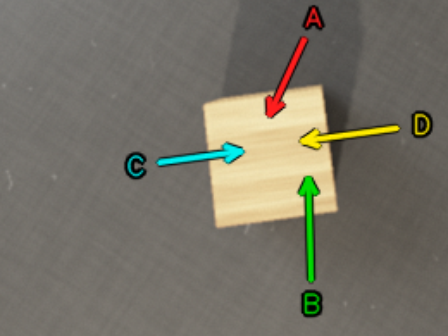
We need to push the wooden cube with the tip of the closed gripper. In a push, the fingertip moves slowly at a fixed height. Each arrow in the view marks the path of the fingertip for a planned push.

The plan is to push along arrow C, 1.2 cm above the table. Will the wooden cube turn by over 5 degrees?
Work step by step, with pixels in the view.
The push goes from (159, 162) to (240, 151).
In the view, it goes mostly right.
The center of mass is at (273, 149).
The push's line passes through the center of mass.
Pushing right, through the center of mass, slides it with almost no turn.
Answer: No
